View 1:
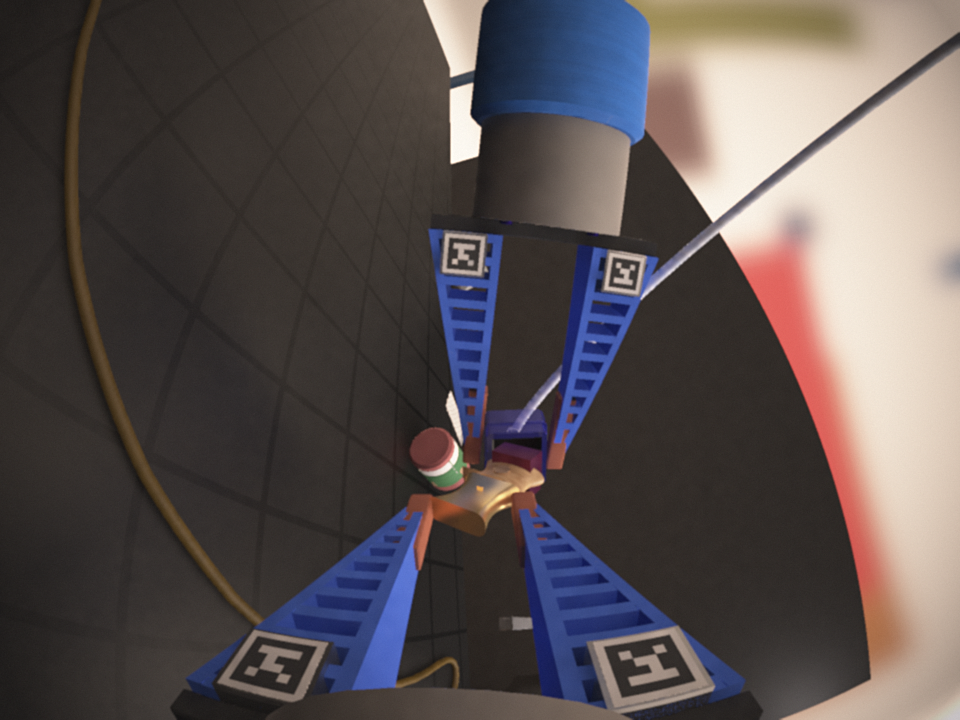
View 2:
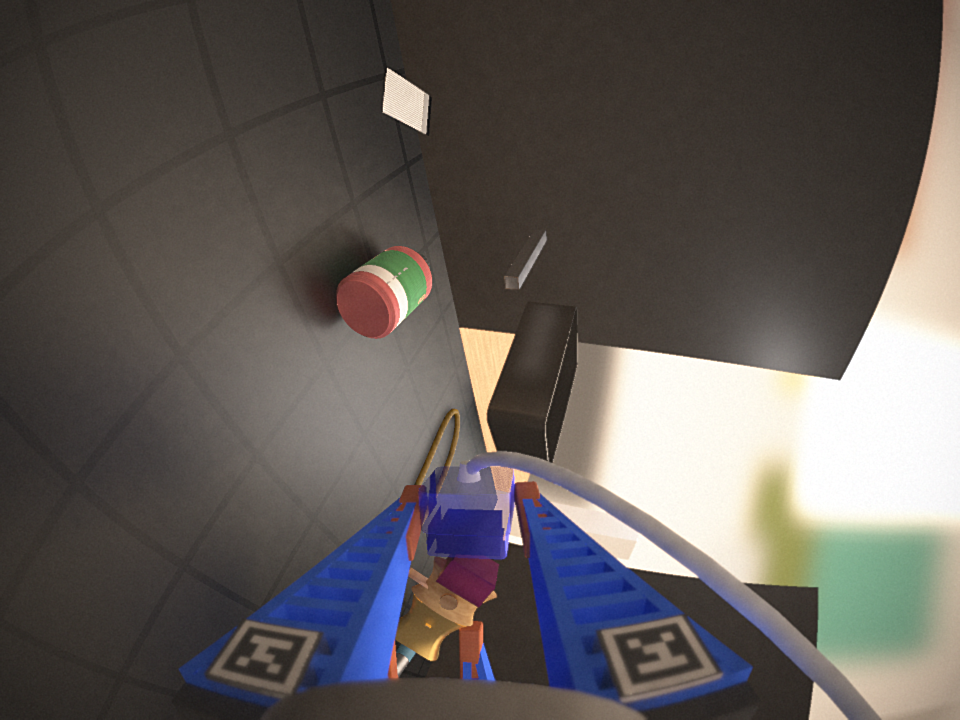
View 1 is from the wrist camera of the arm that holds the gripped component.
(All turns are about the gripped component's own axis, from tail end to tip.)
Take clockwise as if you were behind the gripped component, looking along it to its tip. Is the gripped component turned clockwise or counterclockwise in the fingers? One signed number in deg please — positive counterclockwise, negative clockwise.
-1

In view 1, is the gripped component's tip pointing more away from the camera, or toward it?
Away
